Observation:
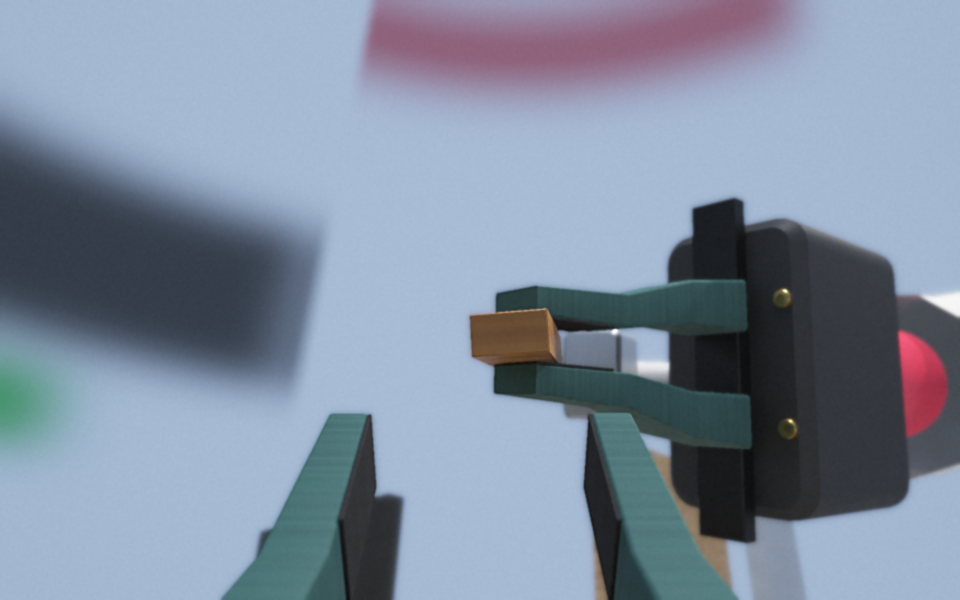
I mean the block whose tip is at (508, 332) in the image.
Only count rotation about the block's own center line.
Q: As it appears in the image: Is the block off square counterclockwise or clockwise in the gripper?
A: counterclockwise

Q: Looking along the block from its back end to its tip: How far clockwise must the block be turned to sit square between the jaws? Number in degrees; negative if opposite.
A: -5

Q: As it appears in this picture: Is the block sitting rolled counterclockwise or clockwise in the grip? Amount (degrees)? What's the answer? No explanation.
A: counterclockwise, 5 degrees

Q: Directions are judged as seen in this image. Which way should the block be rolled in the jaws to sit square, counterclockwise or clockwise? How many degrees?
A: clockwise, 5 degrees
